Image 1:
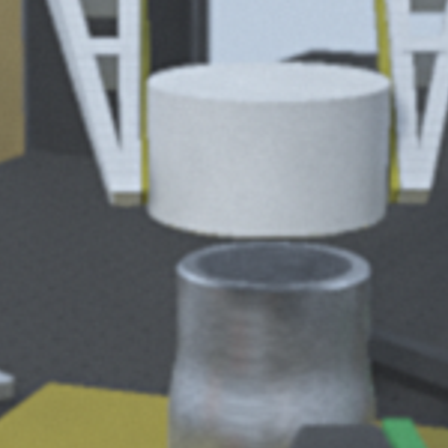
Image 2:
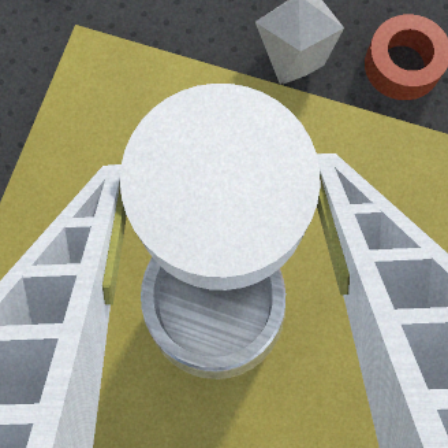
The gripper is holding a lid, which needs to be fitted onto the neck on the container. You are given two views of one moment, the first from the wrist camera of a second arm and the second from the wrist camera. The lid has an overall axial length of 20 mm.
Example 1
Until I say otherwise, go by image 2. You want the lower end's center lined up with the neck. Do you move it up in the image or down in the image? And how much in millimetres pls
Down, 18.1 mm
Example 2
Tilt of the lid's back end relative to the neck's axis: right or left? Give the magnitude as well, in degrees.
0°
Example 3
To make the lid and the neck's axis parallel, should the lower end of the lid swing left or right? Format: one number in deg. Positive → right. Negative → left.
0
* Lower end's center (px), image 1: [266, 210]
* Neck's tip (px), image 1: [273, 264]
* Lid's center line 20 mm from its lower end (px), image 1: [268, 83]
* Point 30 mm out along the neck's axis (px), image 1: [277, 86]
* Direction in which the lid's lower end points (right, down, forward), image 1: [0.01, 0.95, 0.32]
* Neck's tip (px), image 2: [212, 294]
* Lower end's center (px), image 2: [220, 201]
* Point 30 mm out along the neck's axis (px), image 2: [209, 276]
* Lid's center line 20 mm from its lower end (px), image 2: [219, 177]
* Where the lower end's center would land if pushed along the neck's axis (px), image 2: [221, 214]
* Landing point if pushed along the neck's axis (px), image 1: [264, 292]
